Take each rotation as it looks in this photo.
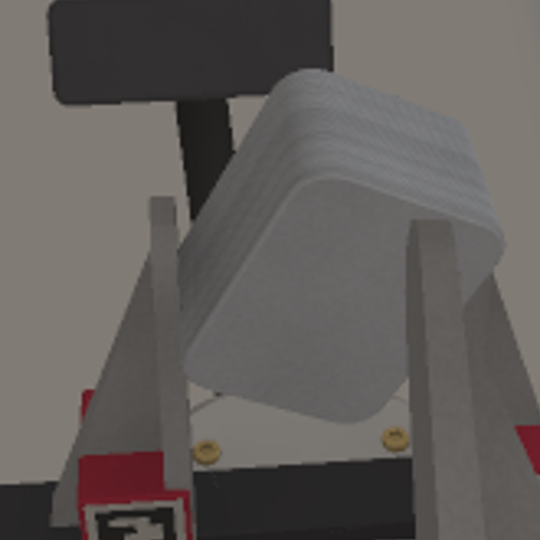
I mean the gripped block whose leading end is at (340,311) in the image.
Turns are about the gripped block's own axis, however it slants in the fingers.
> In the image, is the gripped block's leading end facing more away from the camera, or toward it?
Toward
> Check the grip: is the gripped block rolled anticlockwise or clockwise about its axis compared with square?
Clockwise
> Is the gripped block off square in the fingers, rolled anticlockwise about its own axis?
No
